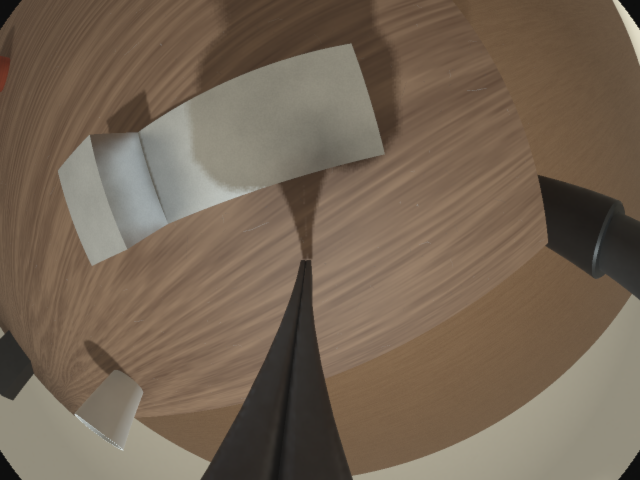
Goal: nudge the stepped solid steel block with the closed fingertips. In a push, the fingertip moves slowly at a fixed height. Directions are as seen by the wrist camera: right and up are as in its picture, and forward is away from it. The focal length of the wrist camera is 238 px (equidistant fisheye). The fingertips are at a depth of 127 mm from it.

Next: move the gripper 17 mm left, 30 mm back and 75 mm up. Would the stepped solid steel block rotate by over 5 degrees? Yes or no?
Yes
